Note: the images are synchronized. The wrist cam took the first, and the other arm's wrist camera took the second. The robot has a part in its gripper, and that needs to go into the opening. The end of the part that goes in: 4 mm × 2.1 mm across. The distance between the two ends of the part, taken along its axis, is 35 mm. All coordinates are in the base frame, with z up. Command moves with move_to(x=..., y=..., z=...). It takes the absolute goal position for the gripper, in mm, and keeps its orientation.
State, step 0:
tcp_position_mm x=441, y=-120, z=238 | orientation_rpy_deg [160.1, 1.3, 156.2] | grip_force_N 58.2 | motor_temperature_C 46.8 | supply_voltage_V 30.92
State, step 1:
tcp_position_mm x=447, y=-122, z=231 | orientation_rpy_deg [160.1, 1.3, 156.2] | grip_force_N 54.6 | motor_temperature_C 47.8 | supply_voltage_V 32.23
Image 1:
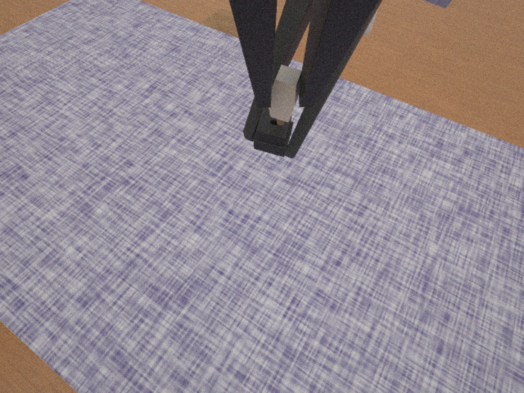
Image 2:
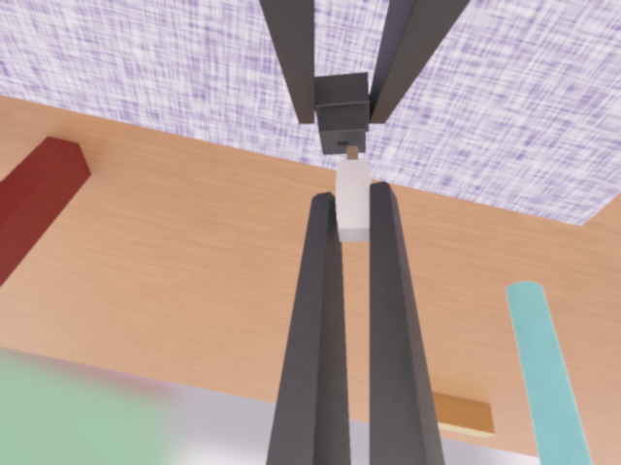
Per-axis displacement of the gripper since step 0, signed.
x=6, y=-2, z=-7
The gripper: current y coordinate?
-122 mm
